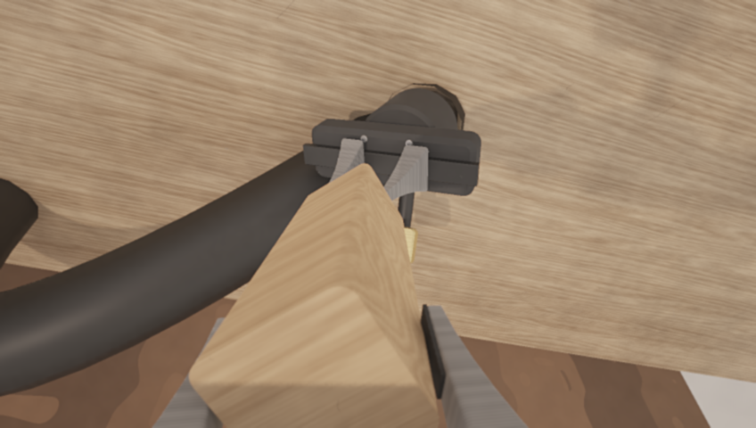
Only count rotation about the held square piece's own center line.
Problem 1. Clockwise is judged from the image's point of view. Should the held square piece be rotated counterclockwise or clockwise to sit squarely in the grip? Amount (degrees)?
31 degrees clockwise
